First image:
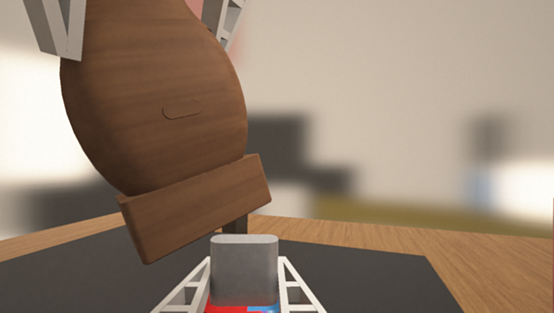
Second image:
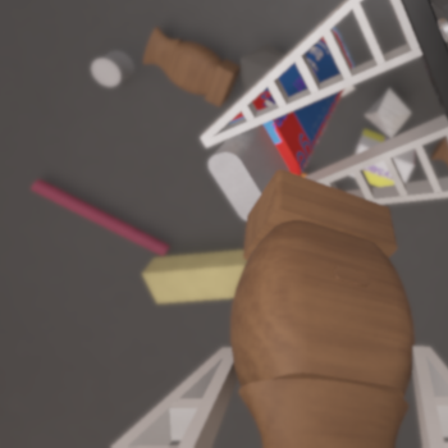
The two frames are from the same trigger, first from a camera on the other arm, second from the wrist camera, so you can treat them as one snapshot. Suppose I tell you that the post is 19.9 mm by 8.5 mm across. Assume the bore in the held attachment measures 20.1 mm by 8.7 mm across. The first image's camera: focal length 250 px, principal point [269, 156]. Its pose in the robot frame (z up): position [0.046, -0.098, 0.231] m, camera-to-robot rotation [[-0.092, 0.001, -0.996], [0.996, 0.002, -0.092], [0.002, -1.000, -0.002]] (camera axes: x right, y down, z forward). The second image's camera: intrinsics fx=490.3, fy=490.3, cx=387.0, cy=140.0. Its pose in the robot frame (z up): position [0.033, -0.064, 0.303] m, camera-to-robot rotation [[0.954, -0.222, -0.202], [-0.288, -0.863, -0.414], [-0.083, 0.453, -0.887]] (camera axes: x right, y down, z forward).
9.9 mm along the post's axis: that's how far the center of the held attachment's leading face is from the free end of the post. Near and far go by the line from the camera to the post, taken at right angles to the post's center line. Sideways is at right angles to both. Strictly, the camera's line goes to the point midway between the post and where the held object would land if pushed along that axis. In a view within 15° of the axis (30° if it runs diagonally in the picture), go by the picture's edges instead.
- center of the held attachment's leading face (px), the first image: [205, 222]
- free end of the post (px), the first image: [244, 238]
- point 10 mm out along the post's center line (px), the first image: [245, 204]
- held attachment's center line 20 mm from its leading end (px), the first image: [175, 132]
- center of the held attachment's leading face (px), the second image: [320, 211]
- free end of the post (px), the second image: [239, 188]
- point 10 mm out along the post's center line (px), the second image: [222, 213]
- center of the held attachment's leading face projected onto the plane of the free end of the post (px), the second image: [329, 187]
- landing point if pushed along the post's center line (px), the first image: [204, 268]
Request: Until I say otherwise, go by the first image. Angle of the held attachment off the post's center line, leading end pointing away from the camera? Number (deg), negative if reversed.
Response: 6
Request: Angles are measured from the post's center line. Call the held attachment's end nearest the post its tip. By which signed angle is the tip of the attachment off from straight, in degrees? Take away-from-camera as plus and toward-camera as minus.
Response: +6°
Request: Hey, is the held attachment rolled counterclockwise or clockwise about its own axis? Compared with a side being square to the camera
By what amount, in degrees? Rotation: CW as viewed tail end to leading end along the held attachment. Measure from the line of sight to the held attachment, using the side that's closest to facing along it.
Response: 15 deg counterclockwise
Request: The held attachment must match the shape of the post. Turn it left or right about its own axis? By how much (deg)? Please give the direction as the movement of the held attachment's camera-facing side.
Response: 34 deg left
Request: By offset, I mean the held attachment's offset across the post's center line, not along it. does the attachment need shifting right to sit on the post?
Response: yes
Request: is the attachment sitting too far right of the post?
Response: no
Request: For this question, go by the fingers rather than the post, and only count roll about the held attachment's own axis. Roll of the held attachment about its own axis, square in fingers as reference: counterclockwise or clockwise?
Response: clockwise
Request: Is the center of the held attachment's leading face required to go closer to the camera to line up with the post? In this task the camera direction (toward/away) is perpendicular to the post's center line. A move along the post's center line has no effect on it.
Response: no
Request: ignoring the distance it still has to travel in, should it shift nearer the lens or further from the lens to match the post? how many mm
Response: further from the lens, 20 mm
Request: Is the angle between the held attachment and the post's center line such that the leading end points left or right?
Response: right
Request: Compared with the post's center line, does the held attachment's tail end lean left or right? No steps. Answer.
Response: left
